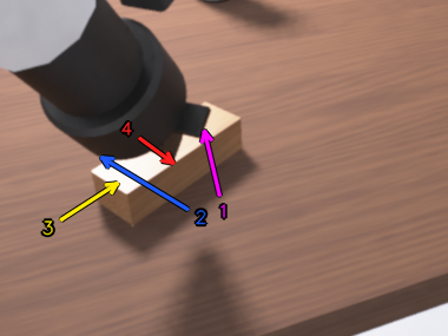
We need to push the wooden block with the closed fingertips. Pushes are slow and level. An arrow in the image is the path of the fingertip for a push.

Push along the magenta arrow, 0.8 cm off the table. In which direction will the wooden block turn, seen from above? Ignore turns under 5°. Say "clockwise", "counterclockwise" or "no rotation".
counterclockwise
